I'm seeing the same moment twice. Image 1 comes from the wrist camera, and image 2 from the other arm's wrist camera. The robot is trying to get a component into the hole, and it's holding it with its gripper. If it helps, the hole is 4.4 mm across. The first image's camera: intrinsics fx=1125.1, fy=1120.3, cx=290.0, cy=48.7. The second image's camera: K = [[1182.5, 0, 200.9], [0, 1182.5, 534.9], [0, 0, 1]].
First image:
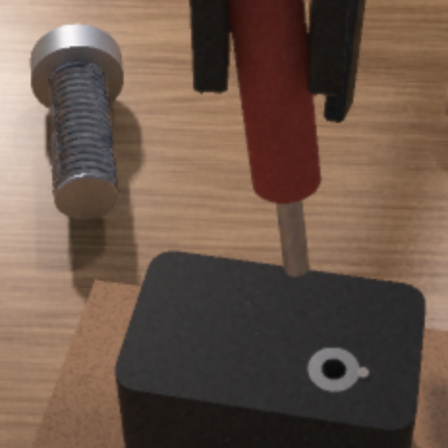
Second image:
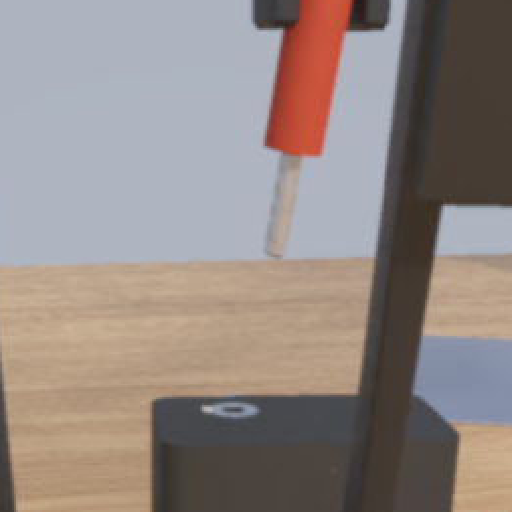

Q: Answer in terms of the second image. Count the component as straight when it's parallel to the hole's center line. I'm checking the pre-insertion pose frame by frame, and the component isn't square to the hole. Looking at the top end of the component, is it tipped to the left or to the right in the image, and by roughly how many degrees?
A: To the right, about 8°

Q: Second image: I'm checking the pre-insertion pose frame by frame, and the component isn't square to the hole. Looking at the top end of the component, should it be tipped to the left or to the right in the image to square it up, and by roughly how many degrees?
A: To the left, about 8°

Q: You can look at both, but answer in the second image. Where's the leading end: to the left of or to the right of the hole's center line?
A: right

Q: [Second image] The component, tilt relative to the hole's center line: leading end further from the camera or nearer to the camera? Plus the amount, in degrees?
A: further, 4°

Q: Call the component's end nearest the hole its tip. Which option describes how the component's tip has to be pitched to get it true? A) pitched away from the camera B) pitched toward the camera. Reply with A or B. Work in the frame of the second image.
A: B

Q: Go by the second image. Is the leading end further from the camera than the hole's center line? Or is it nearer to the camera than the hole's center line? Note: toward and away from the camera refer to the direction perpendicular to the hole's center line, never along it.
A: further
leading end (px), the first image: (297, 270)
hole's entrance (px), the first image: (333, 369)
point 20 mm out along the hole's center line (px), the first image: (339, 295)
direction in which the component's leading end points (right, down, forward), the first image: [0.09, 0.84, 0.54]
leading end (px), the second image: (273, 255)
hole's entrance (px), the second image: (233, 410)
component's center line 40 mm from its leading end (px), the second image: (317, 10)
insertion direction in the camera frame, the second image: [-0.01, 0.93, 0.37]
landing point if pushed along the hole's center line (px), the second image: (268, 406)
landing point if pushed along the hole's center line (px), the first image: (292, 373)

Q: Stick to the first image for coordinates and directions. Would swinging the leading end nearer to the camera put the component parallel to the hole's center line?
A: no

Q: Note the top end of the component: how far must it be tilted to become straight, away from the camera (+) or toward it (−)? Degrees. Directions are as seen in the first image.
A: -6°

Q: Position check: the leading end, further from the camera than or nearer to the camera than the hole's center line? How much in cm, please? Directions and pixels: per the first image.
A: nearer, 0.15 cm

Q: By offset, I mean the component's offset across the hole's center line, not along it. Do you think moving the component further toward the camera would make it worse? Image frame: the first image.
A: Yes

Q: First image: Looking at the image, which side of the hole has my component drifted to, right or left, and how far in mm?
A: Left, 6.9 mm

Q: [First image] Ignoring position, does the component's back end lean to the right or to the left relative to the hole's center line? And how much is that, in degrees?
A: left, 7°

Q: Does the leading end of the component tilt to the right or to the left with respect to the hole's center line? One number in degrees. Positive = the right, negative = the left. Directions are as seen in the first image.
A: 7
